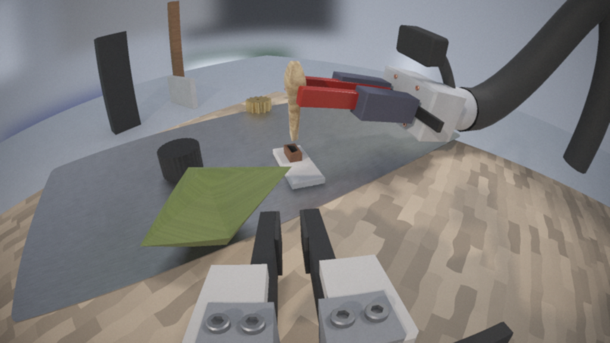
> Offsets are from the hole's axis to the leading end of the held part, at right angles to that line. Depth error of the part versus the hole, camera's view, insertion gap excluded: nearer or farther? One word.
nearer
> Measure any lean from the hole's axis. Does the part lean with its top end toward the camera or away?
toward
